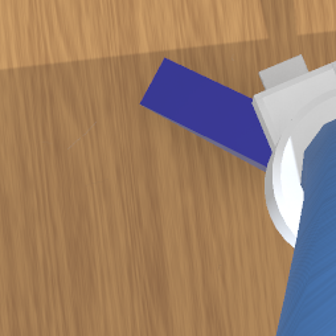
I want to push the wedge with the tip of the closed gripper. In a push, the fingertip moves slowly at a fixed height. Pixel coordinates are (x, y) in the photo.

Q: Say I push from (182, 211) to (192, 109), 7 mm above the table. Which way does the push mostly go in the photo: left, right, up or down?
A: up

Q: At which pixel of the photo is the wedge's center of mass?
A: (234, 122)

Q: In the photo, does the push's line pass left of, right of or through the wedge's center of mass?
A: Left of it

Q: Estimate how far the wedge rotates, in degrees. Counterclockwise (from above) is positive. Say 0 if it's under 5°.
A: -24
